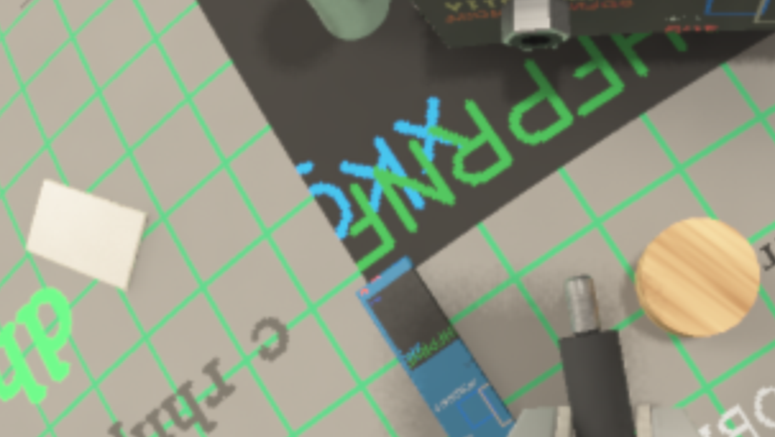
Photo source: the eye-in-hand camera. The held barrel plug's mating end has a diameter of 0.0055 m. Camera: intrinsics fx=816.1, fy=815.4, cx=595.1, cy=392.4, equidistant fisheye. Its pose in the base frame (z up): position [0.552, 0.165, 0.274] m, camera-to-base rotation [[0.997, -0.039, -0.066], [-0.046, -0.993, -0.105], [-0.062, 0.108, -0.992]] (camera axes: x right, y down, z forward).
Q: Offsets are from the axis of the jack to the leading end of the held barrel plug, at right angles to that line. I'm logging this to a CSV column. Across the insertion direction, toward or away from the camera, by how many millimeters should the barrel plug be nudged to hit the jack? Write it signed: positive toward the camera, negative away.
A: 3.0
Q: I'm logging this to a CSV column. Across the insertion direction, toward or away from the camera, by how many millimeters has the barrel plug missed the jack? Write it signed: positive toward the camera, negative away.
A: -3.0
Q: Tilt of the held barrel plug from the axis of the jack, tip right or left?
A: Left
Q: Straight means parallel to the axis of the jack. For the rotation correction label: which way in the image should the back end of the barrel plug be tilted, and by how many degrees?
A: Left, 7°
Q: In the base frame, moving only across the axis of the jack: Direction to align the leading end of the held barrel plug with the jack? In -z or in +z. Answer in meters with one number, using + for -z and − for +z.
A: -0.0036
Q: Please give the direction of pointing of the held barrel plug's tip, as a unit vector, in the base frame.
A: [-0.13, 0.99, 0.02]
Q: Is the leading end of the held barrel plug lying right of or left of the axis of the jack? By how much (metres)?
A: Right, 0.0058 m
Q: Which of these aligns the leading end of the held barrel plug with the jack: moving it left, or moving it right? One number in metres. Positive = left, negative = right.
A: 0.0058
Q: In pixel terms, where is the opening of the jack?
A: (536, 40)
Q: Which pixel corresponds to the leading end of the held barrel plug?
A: (577, 276)
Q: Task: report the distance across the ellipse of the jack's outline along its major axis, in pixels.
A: 31 px
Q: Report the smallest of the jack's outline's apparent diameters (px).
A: 10 px
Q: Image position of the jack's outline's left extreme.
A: (520, 41)
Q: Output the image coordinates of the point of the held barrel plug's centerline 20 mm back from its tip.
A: (596, 381)
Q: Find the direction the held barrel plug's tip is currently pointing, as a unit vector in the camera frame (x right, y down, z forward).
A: [-0.17, -0.98, -0.11]
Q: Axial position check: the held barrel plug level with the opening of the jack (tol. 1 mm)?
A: No
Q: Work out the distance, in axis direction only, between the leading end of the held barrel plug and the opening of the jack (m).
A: 0.0451 m
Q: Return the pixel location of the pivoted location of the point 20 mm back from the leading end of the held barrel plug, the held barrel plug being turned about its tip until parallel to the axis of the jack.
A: (582, 383)
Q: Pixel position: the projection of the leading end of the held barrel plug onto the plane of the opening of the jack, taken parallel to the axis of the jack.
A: (567, 43)
